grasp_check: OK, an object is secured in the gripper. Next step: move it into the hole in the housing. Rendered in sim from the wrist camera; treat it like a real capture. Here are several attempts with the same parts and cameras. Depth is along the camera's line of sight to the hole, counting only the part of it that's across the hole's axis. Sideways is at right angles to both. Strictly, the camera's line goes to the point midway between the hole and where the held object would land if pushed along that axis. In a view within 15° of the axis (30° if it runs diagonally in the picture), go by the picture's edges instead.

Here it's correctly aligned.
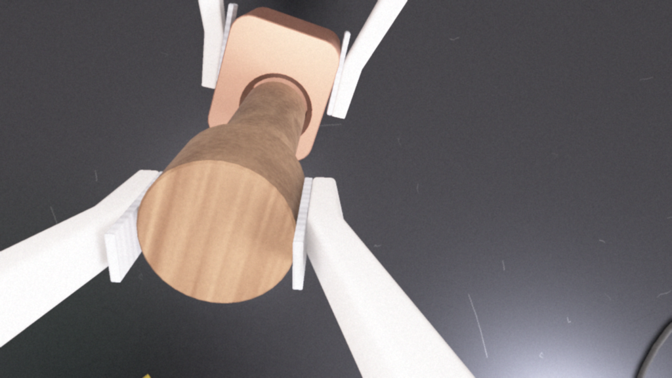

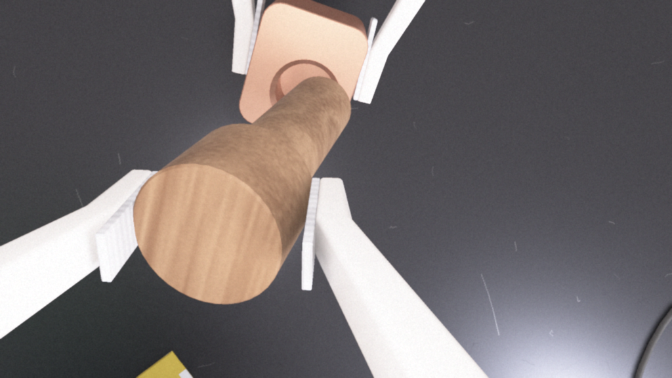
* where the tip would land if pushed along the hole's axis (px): (322,97)

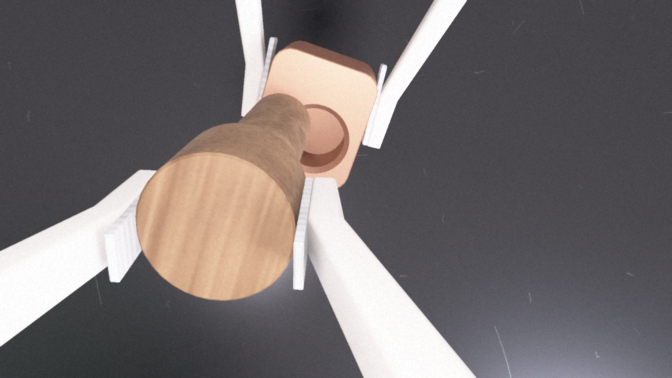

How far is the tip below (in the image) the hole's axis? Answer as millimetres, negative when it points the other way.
-6.8
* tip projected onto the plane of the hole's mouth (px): (281,121)

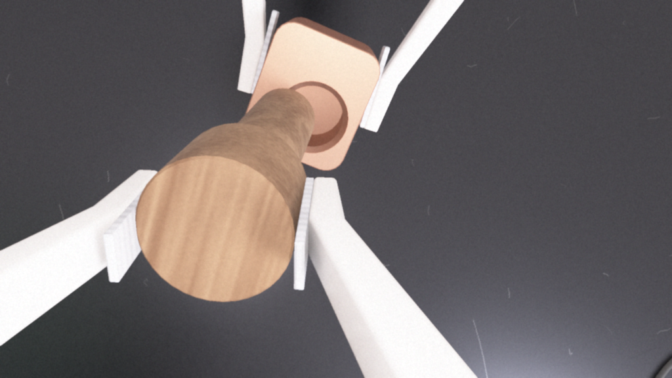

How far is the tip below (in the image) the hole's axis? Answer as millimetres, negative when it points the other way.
-0.3
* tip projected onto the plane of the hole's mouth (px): (285,117)
